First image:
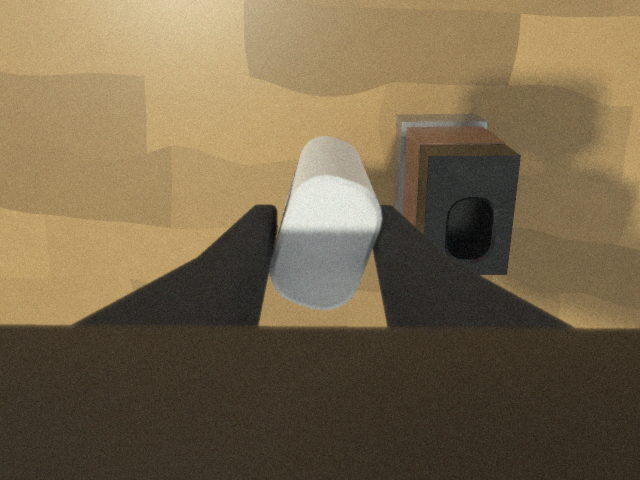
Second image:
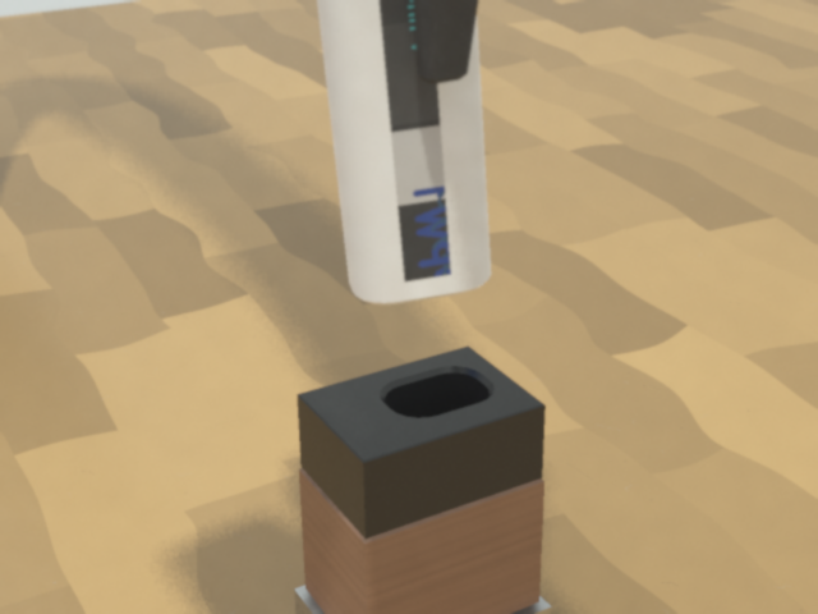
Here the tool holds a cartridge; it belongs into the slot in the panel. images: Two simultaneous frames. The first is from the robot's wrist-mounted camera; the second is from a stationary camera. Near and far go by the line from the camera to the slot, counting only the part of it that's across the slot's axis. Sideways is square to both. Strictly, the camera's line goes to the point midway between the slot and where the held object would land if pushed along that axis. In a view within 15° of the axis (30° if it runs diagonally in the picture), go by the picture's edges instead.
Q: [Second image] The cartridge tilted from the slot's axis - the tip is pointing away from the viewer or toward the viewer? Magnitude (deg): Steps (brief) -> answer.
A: Tip at [420, 280]
50 mm back along its center line: [399, 33]
If it were straight, that would be at [418, 30]
The difference has a component of 2.4 px toward the viewer
At about 1.41 px/mm, that's 2.4 / 1.41 = 1.7 mm
Its rear end leans asin(1.7 / 50) = 2° that way, so its tip points away from the viewer
So: Away, 2 deg
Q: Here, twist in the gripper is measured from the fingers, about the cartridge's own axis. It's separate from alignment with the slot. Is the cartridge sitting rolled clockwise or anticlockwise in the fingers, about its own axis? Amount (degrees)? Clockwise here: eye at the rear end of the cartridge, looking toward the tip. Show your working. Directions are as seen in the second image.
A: Across its tip, its midline runs from [356, 290] to [482, 270]
Square in the fingers, that would run from [362, 299] to [475, 262]
So it's rolled about 18° clockwise
So: Clockwise, 18 deg
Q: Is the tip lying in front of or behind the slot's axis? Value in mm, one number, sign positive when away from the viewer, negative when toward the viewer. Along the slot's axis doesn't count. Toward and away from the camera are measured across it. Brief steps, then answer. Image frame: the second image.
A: The second image: tip at [420, 280], slot at [437, 391]
The first image: tip at [323, 181], slot at [470, 231]
Let g be the gap along the axis, d the offset away from the second image's camera, and s the offset to the right in the second image
s ≈ -3.9 mm
In the second image it looks 21.9 mm out along the axis: 0.86 g + 0.5 d = 21.9
In the first image it looks -37.2 mm out along the axis: 0.41 g + 0.83 d + 0.37 s = -37.2
Solving: g = 70.9 mm, d = -78.1 mm
So: -78.1
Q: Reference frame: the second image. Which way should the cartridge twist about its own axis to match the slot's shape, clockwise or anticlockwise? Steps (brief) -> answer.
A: Across its tip, its midline runs from [356, 290] to [482, 270]
Matched to the slot, that would run from [363, 299] to [474, 262]
So it's rolled about 19° clockwise
So: Anticlockwise
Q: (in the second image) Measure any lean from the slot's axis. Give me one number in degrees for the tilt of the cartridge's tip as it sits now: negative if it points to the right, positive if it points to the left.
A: -4°
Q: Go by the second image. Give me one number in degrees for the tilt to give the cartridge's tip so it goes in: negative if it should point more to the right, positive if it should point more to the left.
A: +4°
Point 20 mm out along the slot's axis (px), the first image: [482, 247]
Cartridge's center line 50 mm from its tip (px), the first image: [324, 223]
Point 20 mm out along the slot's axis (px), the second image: [437, 326]
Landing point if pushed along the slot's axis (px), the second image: [421, 568]
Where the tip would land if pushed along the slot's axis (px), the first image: [323, 136]
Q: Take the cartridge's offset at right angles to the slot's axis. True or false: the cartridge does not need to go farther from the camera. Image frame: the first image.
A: False
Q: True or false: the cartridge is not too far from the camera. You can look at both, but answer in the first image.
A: True
